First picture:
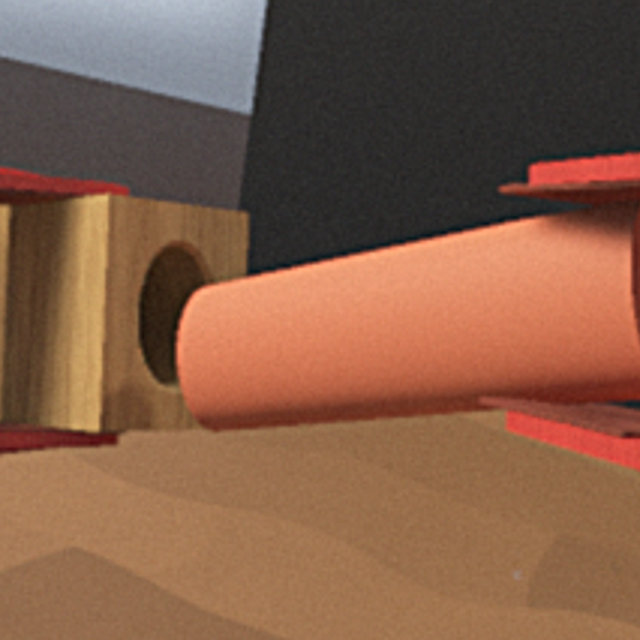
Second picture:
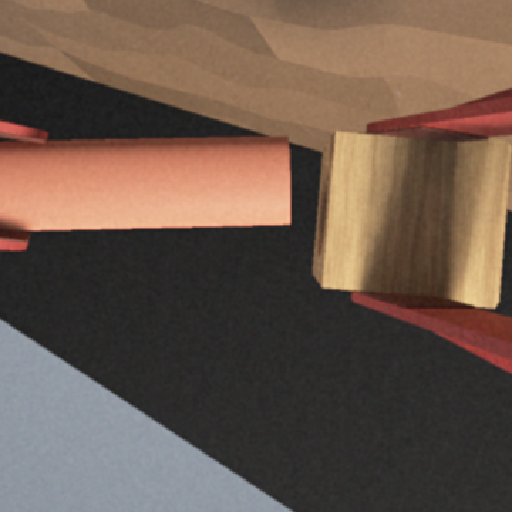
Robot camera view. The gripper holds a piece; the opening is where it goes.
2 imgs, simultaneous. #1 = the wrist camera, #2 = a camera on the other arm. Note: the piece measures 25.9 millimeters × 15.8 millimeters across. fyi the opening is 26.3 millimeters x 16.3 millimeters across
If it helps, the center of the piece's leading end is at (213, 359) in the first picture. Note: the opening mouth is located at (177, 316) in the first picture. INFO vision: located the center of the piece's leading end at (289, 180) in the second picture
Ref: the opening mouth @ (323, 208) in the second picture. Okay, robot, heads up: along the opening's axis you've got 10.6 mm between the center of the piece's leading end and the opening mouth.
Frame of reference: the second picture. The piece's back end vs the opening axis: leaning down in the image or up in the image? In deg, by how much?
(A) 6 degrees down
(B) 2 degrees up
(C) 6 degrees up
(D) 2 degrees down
A

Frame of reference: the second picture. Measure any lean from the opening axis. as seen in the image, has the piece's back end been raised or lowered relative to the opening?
it's been lowered.

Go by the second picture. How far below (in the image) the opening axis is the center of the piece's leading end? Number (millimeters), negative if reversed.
-7.5

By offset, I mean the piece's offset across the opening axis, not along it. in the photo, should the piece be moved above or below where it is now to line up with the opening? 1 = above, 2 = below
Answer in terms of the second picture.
2

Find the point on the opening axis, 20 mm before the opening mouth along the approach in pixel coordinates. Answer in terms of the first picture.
(246, 316)

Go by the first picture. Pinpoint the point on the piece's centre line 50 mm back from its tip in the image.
(421, 329)

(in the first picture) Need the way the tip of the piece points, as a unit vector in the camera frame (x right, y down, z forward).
[-0.70, 0.12, 0.71]

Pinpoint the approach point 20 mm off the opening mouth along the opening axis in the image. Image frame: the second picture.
(254, 202)

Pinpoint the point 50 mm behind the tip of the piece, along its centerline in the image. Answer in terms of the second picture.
(117, 183)

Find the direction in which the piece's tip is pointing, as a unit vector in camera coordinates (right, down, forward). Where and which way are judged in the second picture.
[1.00, -0.02, 0.02]

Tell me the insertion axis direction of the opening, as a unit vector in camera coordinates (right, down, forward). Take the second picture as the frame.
[1.00, 0.09, 0.03]

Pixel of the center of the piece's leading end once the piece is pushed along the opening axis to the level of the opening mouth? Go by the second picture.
(325, 183)

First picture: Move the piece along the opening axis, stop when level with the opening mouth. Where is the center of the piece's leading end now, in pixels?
(178, 357)

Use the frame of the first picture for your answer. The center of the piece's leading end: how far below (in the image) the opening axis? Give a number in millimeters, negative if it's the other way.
7.6
